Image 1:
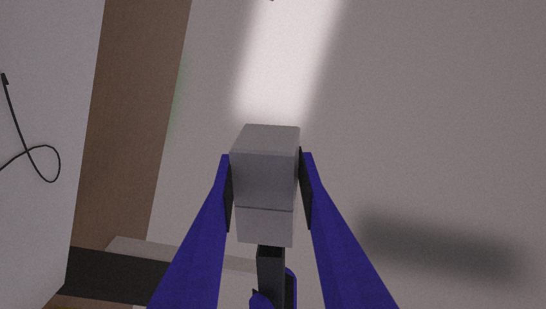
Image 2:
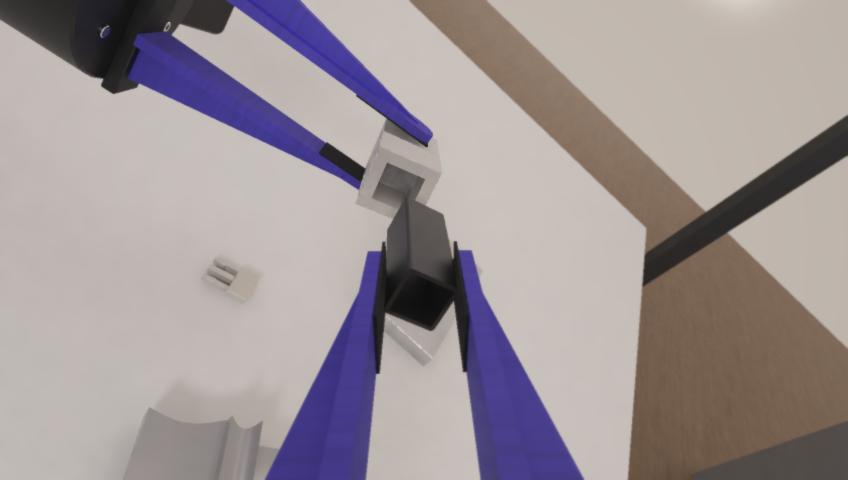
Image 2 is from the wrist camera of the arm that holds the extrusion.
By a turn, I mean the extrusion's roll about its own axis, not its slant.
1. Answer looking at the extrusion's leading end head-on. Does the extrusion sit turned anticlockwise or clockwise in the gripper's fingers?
Anticlockwise
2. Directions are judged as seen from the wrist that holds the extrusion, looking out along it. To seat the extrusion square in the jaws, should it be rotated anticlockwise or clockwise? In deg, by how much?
Anticlockwise, 29°
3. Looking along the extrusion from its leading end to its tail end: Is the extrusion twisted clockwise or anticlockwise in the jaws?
Anticlockwise
